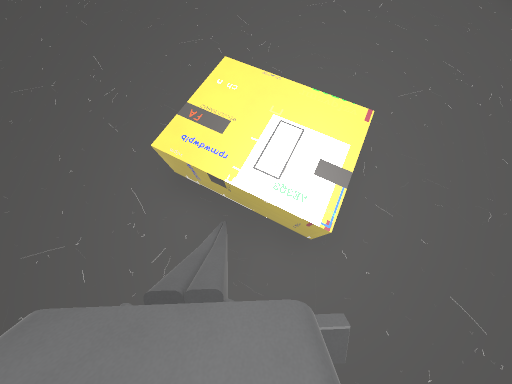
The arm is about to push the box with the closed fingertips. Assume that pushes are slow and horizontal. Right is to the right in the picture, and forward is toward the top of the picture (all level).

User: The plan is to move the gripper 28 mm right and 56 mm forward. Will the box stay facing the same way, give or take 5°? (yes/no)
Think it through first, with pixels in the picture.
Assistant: The push goes from (224, 227) to (255, 171).
In the picture, it goes mostly up.
The center of mass is at (266, 143). Projected to the push's height, it's at (265, 151).
The push's line passes through the center of mass.
Pushing up, through the center of mass, slides it with almost no turn.
Answer: yes

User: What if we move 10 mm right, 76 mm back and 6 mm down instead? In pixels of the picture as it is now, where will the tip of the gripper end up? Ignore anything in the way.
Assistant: (232, 324)
